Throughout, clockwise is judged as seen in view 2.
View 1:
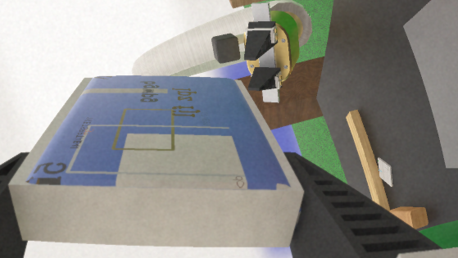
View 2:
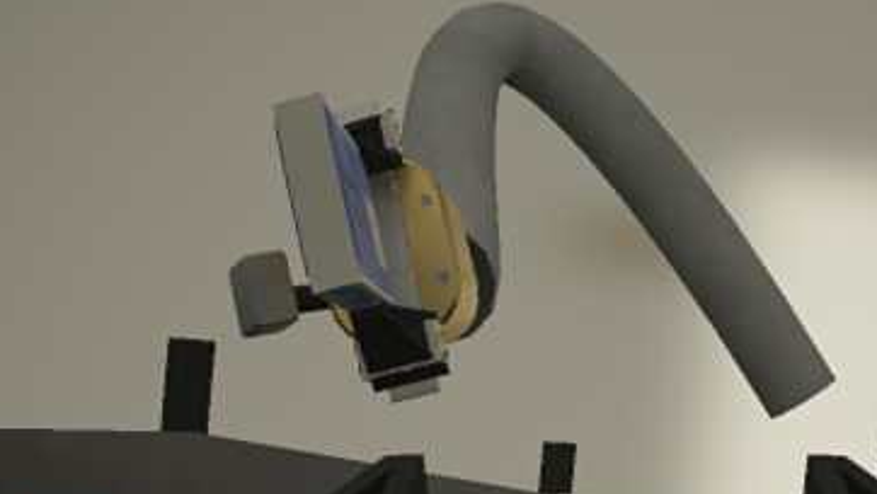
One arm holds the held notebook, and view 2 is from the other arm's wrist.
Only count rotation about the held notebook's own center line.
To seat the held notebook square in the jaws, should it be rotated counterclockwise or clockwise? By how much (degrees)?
0°
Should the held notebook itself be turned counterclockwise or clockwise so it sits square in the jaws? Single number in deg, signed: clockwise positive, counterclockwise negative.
0
